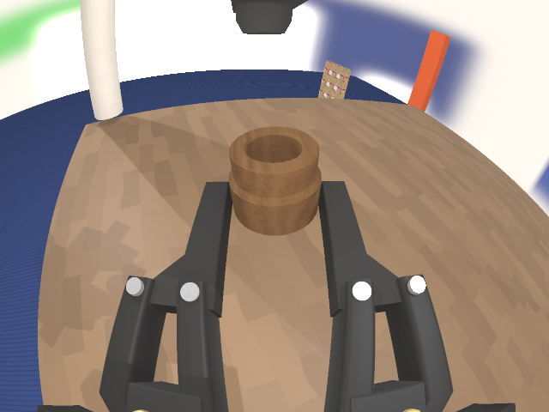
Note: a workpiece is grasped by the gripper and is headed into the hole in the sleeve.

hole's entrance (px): (274, 145)
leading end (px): (263, 33)
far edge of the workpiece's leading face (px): (263, 34)
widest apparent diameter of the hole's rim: 56 px
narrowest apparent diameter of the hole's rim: 29 px
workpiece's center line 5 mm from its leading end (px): (263, 15)
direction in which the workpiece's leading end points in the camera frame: [-0.02, 0.80, 0.60]

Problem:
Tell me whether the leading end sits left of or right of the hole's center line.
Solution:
left

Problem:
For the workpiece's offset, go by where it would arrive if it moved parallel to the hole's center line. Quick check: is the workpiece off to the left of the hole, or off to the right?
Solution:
It's off to the left.

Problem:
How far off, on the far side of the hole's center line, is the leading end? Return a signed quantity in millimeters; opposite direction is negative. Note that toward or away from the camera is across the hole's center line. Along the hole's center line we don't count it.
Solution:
6

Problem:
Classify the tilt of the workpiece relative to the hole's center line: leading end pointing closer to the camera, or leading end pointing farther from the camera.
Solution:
closer

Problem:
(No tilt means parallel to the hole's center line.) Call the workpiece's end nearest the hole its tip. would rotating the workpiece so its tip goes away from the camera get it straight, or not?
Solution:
yes
